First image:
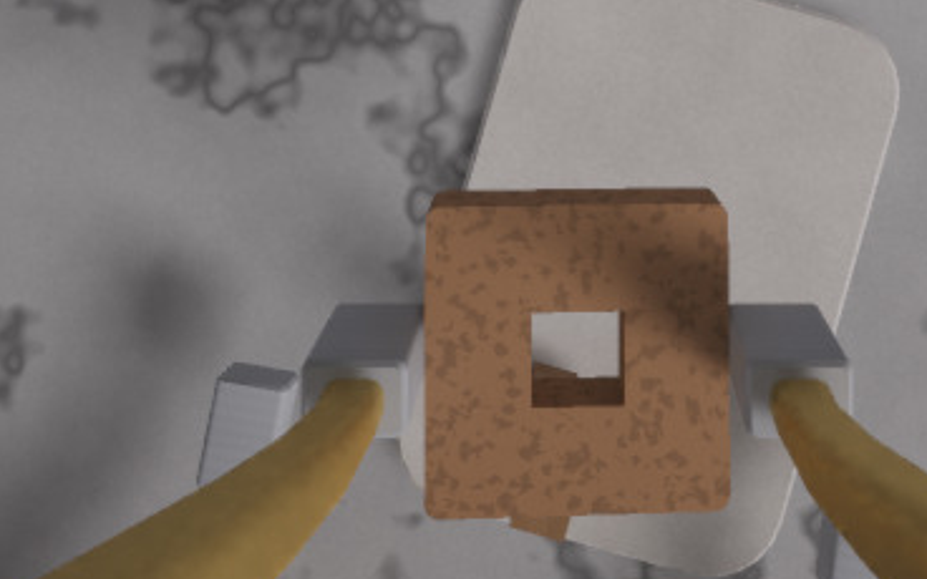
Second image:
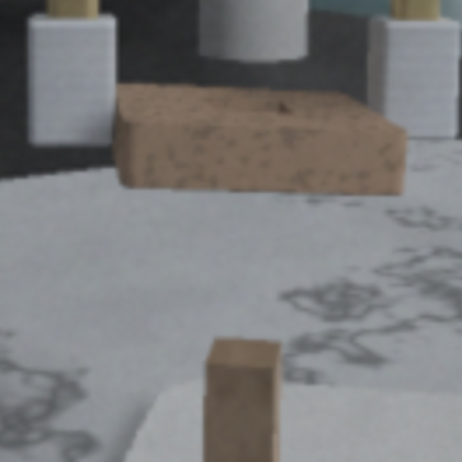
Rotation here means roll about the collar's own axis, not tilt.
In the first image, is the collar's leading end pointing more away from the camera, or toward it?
away
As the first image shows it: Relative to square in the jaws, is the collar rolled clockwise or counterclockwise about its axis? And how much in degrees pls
0°
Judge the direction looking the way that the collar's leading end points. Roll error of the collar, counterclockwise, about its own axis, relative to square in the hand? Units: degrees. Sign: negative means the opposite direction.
0
